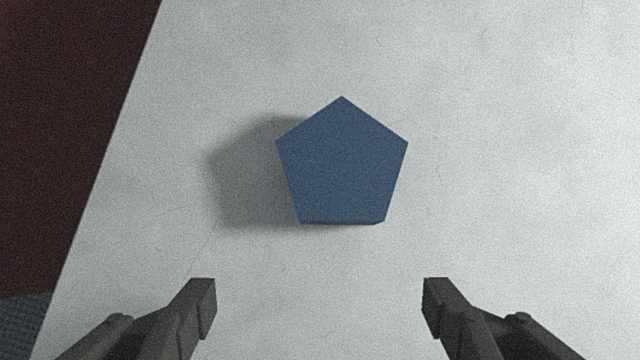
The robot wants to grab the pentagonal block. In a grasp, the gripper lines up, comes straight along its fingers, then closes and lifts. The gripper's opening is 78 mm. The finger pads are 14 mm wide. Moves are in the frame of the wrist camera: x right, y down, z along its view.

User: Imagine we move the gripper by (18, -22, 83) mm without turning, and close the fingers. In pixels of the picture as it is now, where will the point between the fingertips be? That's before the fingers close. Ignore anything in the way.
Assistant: (350, 216)

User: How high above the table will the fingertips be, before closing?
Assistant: 24 mm

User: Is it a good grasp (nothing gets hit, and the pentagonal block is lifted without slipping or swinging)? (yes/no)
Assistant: yes

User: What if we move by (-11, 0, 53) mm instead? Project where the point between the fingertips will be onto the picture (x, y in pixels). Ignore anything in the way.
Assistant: (298, 263)

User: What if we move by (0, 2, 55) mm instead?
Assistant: (320, 266)
